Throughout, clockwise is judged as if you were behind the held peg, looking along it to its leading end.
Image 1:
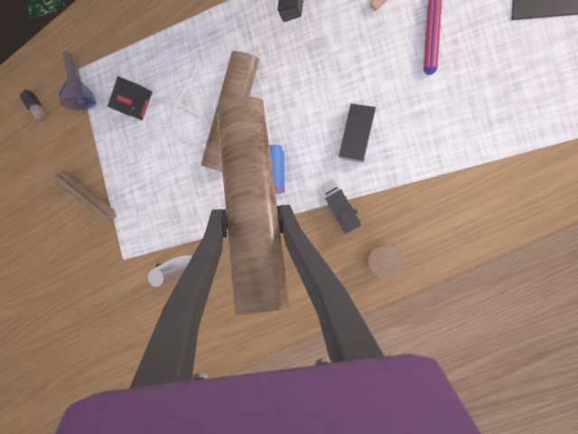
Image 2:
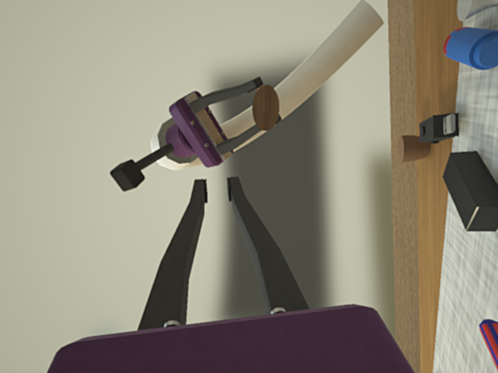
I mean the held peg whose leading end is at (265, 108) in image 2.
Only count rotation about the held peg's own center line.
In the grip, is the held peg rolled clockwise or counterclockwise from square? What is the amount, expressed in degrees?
counterclockwise, 30°
